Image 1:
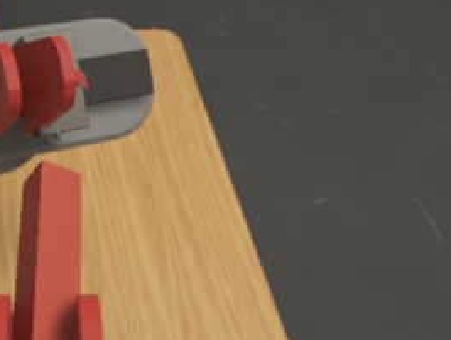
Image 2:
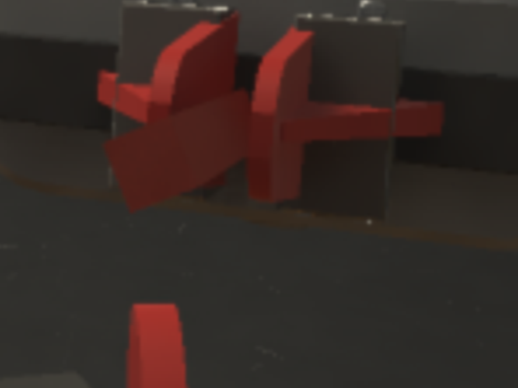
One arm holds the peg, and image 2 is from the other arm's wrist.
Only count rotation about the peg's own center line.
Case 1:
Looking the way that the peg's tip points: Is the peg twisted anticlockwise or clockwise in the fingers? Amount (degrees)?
27° clockwise
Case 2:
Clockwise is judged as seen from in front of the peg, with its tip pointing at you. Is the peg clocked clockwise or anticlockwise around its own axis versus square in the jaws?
Anticlockwise
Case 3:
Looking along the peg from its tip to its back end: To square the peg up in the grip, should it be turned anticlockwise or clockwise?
Clockwise
